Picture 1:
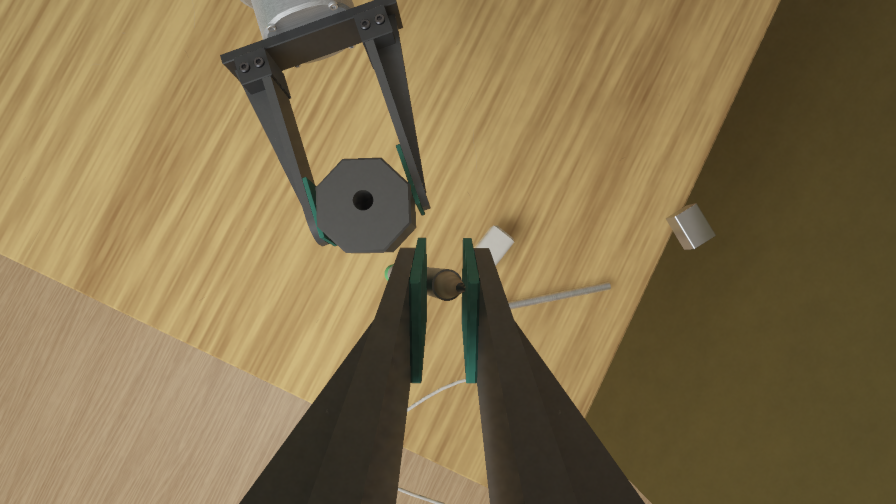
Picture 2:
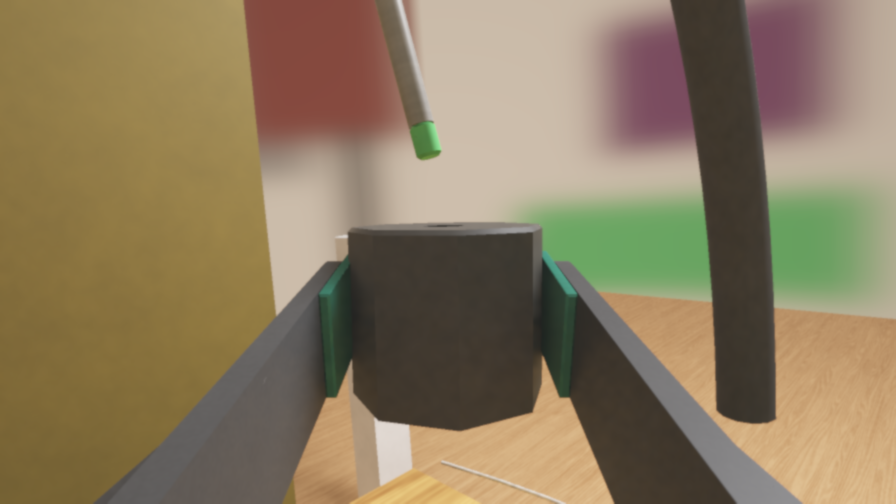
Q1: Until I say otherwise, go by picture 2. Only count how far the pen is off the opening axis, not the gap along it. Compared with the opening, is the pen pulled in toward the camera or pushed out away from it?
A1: Pushed out
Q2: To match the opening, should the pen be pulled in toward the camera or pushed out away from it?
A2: Pulled in
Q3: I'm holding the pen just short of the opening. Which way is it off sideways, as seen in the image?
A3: Left.
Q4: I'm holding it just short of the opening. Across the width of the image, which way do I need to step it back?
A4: To the right.
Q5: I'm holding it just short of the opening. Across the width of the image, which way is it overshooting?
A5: To the left.
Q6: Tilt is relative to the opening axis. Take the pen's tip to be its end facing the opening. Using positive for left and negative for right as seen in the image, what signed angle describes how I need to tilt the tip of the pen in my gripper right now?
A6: 14°
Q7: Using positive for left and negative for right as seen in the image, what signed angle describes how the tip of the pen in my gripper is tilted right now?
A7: -14°
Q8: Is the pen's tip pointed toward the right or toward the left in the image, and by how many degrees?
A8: Toward the right, 14°
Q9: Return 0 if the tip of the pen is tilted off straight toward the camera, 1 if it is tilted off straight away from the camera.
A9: 0
